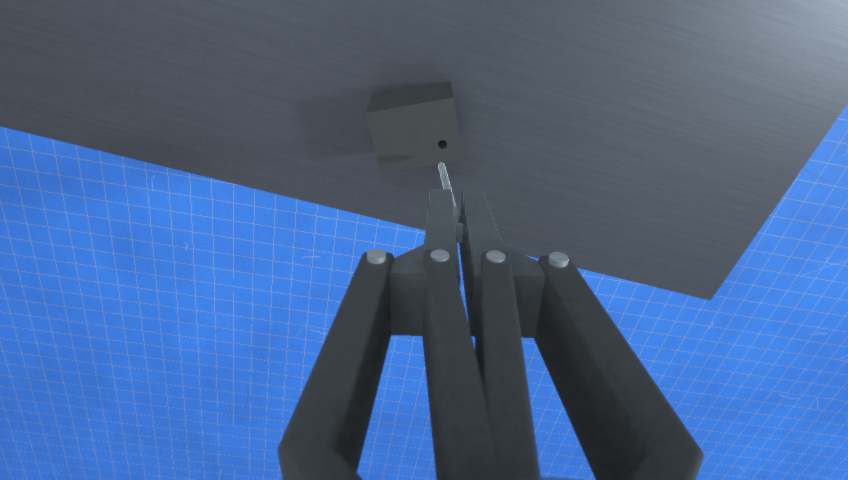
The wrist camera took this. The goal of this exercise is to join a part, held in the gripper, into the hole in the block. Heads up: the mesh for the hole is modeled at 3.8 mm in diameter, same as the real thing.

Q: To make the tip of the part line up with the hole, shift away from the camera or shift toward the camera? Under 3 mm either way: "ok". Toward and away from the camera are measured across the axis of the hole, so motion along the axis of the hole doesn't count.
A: Toward
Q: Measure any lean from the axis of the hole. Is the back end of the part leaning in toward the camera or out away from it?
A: toward
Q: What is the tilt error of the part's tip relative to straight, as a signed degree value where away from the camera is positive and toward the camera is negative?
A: +2°
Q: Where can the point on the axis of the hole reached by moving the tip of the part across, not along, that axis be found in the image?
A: (443, 152)
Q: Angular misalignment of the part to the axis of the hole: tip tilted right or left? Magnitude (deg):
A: Left, 4°
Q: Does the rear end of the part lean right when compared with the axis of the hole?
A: Yes
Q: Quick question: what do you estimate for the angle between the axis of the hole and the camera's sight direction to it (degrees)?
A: 20°
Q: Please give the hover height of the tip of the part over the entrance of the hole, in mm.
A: 8.5 mm
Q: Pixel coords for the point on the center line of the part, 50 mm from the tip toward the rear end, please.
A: (453, 214)
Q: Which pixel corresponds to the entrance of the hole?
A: (442, 144)
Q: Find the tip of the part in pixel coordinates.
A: (440, 162)
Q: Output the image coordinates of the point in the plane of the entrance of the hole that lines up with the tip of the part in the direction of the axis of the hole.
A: (440, 154)
